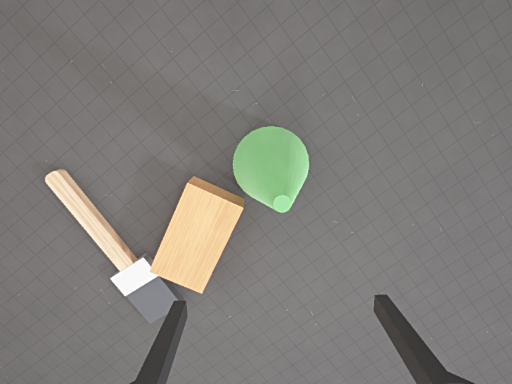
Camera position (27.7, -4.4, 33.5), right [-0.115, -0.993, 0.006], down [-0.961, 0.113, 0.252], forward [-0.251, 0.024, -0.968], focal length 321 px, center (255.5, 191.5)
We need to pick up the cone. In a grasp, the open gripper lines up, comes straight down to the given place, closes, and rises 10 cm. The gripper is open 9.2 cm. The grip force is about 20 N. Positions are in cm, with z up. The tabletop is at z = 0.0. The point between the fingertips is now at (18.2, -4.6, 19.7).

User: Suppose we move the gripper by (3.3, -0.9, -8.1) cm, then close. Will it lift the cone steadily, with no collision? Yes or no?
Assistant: Yes

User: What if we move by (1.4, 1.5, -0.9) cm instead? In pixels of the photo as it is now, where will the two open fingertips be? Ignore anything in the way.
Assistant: (156, 277) and (337, 272)

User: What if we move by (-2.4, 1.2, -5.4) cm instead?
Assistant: (191, 293) and (327, 289)

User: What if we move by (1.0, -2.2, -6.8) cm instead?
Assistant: (236, 232) and (370, 228)

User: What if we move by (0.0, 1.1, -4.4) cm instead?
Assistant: (183, 268) and (330, 264)
